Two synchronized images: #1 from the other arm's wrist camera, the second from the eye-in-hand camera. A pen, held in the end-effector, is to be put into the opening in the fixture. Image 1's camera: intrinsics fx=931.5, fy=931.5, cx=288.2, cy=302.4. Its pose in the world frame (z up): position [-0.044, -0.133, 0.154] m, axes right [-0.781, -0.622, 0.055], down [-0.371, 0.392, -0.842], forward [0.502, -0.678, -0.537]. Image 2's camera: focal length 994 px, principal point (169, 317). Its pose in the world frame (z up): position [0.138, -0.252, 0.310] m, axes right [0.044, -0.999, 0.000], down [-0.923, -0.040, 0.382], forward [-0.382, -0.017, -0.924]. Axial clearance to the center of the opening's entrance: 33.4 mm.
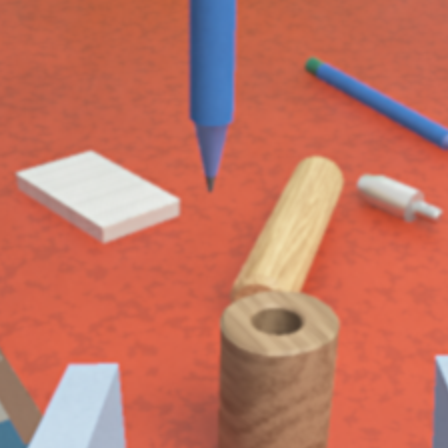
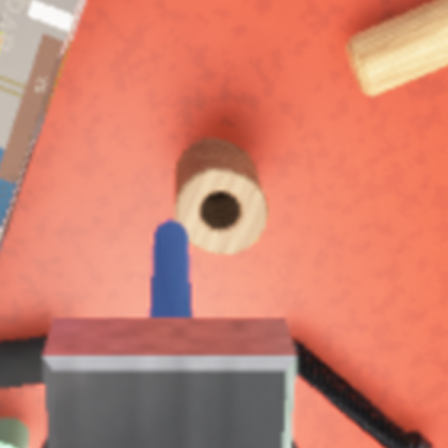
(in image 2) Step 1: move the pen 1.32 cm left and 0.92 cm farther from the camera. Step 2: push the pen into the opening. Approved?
Not yet. That move goes the wrong way. Move the pen 1.32 cm right and 0.92 cm farther from the camera. Then slide it straight in.
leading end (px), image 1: (210, 192)
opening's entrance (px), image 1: (277, 319)
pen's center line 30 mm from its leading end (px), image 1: (212, 39)
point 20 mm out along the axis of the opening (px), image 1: (281, 239)
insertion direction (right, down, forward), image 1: [-0.05, 0.84, 0.54]
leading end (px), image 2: (170, 218)
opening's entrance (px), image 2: (220, 211)
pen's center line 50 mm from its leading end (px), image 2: (171, 290)
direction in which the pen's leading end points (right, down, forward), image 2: [0.00, -0.38, 0.92]
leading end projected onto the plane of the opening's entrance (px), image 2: (170, 183)
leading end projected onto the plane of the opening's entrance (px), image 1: (208, 333)
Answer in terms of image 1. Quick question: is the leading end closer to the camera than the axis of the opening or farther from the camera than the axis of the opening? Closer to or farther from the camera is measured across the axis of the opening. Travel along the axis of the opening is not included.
closer
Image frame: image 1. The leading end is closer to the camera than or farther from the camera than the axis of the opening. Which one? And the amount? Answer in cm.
closer, 0.64 cm
